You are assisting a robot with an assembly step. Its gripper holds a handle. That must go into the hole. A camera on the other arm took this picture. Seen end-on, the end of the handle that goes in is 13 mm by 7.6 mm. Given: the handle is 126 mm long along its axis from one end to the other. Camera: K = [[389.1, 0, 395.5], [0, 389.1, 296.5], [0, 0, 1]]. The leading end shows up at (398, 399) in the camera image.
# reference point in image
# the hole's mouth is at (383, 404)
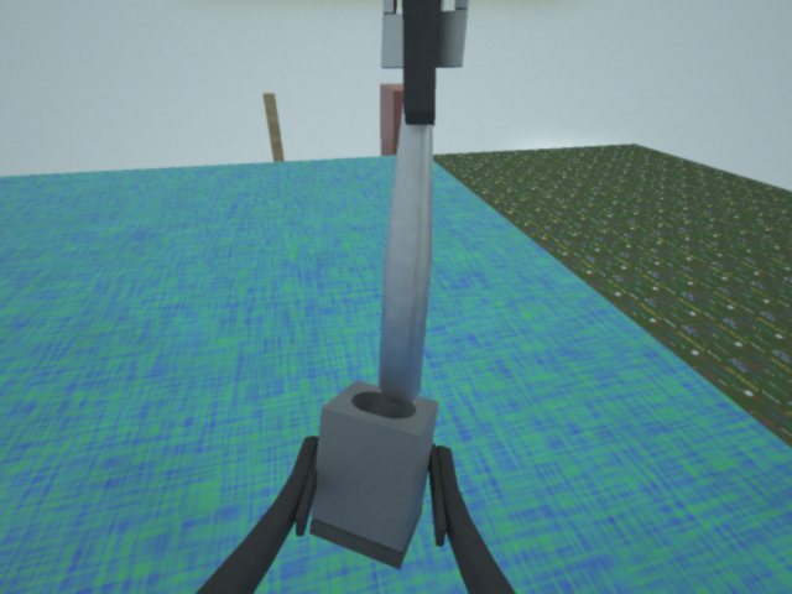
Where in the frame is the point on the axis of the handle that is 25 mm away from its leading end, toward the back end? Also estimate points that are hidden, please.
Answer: (403, 324)

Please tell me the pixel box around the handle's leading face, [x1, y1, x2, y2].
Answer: [386, 393, 410, 405]

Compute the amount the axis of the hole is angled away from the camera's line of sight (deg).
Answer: 64.3

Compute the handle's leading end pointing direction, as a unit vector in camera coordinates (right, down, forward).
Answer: [-0.05, 0.93, 0.35]

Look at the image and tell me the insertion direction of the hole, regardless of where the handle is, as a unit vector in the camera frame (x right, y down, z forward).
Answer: [-0.13, 0.98, 0.18]

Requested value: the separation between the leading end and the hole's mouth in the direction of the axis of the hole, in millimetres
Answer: 3

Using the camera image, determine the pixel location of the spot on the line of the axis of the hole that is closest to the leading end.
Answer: (384, 395)

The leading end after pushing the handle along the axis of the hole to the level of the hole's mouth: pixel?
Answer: (397, 408)

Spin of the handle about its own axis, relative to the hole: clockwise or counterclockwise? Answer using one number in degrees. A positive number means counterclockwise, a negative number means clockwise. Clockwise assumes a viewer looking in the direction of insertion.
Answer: -2.1

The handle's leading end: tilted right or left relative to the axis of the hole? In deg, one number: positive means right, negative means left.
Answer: +3.5

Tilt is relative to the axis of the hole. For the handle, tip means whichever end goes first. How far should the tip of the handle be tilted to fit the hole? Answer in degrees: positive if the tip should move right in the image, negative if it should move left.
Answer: -3.5°

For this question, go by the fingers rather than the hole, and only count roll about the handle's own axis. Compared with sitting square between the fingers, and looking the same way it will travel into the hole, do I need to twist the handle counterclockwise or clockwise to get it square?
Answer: counterclockwise

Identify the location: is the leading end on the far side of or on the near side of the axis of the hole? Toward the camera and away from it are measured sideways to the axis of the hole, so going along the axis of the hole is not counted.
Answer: near side

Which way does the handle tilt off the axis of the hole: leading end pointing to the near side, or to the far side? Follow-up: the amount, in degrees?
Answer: 10.6° to the far side

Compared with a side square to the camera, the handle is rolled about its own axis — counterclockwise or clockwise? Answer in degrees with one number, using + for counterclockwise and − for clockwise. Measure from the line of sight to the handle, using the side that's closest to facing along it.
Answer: -19.0

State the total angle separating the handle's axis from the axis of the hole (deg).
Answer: 11.1
